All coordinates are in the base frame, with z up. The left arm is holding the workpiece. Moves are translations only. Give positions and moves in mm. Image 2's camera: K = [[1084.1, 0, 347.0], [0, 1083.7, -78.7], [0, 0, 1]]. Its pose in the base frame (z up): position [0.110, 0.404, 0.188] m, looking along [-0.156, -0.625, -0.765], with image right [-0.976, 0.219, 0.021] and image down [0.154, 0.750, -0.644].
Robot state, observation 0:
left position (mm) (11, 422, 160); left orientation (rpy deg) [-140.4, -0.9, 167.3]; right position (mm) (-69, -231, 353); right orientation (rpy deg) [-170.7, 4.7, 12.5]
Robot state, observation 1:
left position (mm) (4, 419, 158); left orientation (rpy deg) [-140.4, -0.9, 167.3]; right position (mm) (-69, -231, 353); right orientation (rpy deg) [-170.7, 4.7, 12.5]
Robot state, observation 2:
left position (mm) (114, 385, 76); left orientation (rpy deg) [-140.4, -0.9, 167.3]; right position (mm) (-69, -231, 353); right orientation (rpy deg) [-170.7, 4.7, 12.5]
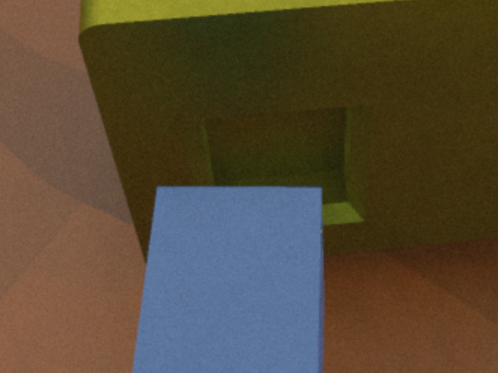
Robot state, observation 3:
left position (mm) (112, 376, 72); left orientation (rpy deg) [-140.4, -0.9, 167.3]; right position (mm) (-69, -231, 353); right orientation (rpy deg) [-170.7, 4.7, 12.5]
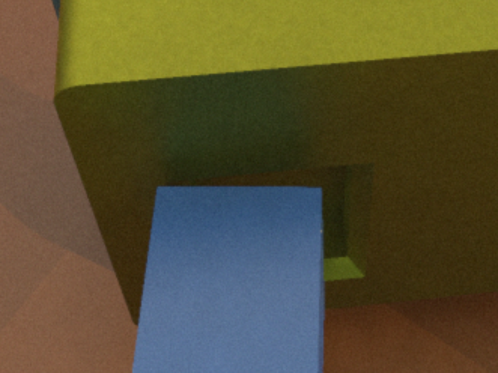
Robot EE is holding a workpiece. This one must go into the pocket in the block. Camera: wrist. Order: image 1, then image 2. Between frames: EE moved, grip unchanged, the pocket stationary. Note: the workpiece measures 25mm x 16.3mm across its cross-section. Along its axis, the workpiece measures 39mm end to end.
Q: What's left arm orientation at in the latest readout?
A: [-140.4, -0.9, 167.3]
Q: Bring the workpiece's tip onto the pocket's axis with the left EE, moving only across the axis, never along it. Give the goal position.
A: (109, 376, 67)
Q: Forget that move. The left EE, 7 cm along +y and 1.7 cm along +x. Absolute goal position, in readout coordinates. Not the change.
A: (129, 446, 72)
